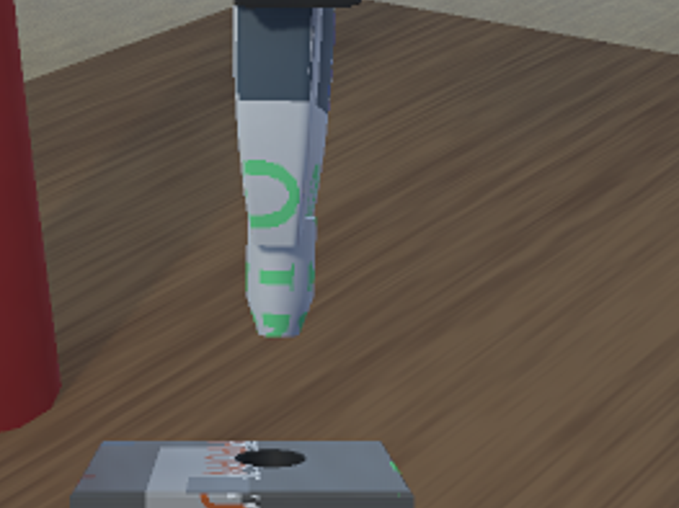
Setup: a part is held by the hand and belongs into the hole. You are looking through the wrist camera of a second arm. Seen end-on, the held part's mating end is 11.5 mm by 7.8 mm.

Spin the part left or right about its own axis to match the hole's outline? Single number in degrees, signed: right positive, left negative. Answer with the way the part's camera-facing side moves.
7

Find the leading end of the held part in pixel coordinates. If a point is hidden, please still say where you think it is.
(279, 333)

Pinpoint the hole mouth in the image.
(270, 457)

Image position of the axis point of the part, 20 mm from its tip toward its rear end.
(283, 154)

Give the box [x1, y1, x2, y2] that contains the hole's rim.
[237, 449, 304, 467]

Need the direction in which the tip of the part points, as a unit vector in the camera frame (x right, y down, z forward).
[-0.02, 0.96, 0.28]

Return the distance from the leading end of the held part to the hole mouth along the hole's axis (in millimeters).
15.1

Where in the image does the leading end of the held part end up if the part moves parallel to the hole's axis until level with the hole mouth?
(278, 461)

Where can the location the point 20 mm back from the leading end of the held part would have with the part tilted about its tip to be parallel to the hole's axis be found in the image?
(280, 154)
